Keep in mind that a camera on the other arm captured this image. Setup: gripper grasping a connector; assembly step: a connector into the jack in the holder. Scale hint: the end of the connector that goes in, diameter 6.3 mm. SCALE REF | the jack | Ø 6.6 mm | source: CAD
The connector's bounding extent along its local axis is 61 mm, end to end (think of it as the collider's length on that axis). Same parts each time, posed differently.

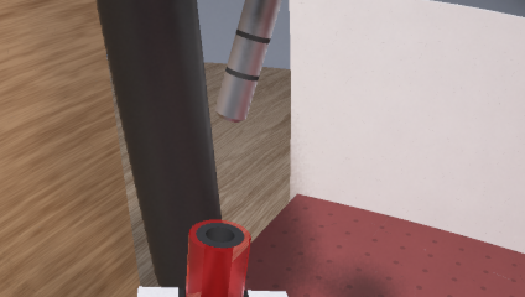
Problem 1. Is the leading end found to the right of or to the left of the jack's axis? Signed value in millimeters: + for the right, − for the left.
-0.2
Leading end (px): [229, 117]
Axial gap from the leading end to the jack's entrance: 28.9 mm

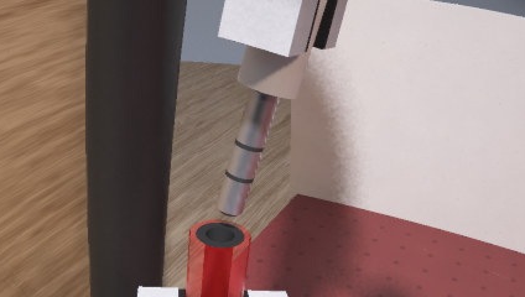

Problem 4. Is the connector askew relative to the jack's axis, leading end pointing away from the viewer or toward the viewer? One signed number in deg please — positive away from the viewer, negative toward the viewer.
-2

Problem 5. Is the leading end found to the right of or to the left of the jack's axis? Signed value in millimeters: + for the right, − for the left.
1.3
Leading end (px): [228, 211]
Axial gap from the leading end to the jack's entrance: 4.4 mm

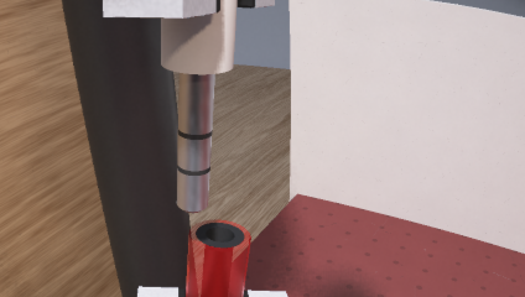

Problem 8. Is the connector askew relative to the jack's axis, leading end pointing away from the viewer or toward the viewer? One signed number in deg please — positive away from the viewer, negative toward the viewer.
4

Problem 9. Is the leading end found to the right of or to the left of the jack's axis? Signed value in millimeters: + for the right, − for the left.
-6.4
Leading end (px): [192, 207]
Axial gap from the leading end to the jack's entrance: 10.7 mm
